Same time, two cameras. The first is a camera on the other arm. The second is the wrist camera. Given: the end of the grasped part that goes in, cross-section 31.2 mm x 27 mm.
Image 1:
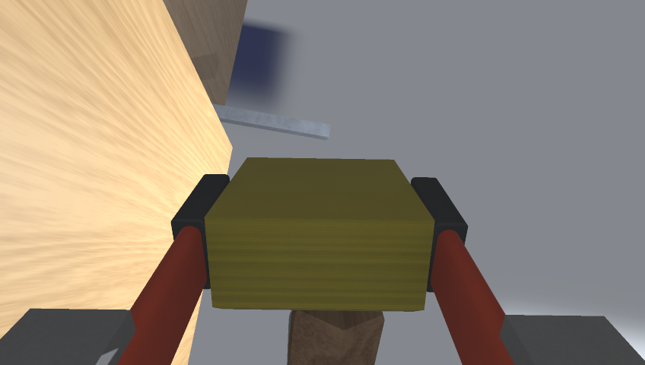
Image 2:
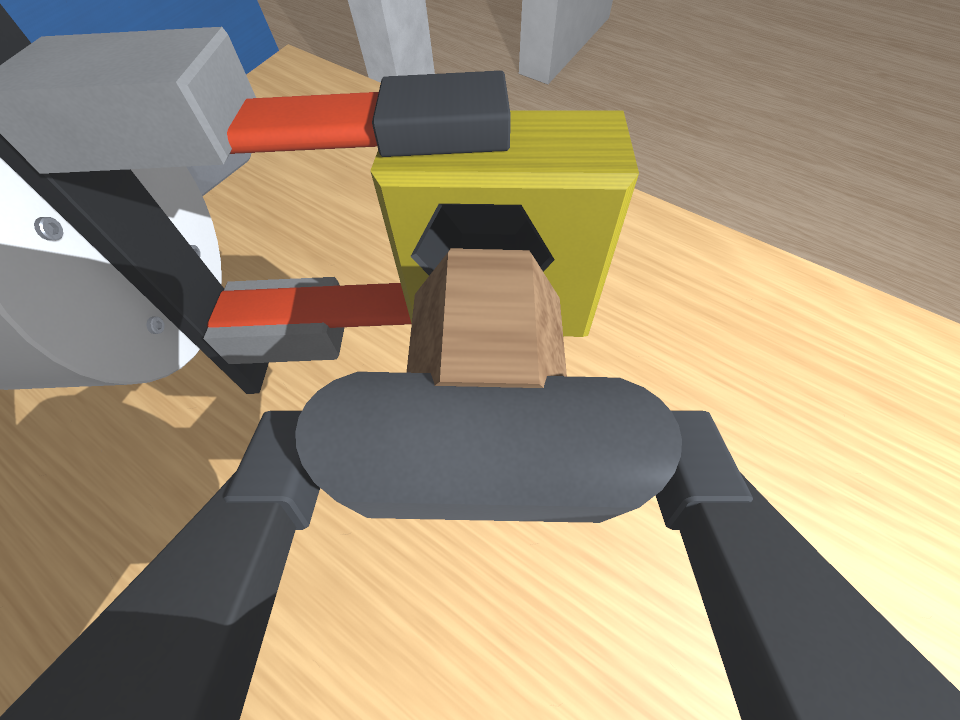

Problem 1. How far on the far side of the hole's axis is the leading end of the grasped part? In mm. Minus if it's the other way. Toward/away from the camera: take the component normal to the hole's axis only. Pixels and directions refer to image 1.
+2
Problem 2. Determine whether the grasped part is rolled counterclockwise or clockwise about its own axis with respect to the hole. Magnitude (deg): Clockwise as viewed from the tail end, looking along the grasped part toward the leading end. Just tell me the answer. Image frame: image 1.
clockwise, 3°
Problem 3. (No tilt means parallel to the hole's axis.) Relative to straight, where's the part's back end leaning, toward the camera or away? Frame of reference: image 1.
It's leaning away from the camera.
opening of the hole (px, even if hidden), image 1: [337, 268]
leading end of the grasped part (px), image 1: [338, 295]
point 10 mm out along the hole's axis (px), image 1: [336, 297]
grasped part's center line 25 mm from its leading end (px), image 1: [328, 356]
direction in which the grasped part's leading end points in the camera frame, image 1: [0.12, -0.92, -0.37]
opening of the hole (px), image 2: [481, 258]
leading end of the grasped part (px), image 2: [487, 290]
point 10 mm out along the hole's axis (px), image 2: [478, 289]
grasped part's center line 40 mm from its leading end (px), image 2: [486, 479]
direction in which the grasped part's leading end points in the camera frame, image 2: [0.02, -0.88, 0.47]
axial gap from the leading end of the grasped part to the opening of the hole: 11 mm
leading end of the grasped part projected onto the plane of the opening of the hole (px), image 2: [490, 255]
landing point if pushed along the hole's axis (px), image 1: [339, 265]
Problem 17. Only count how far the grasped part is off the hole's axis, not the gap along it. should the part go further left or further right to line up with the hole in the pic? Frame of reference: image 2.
further left
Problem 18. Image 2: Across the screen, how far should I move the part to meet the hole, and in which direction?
2 mm to the left
